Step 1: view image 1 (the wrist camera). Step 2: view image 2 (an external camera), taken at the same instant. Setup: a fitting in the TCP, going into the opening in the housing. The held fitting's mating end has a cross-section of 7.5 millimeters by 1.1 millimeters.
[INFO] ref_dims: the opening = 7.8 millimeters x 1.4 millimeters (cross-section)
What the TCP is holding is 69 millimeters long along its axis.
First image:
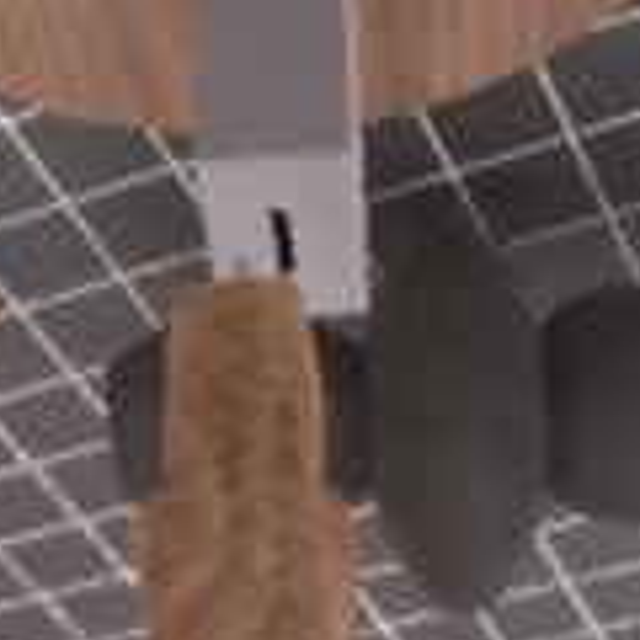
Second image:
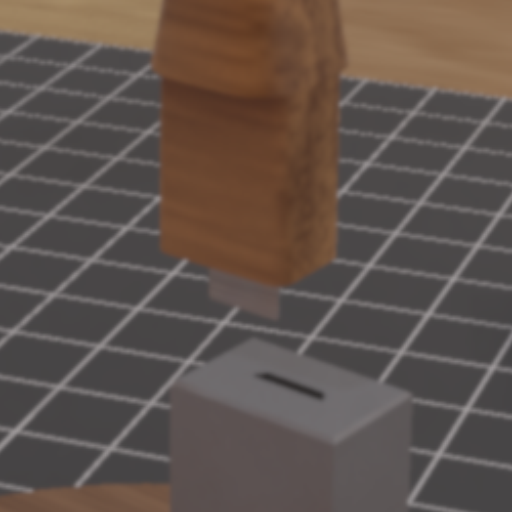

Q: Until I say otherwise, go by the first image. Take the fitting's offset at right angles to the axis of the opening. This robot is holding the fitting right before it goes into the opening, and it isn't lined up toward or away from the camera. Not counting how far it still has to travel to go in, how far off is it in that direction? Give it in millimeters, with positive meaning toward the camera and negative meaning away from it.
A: +3 mm
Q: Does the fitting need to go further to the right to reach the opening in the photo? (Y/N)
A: Y
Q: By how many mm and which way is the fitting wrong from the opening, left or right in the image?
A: 3 mm left
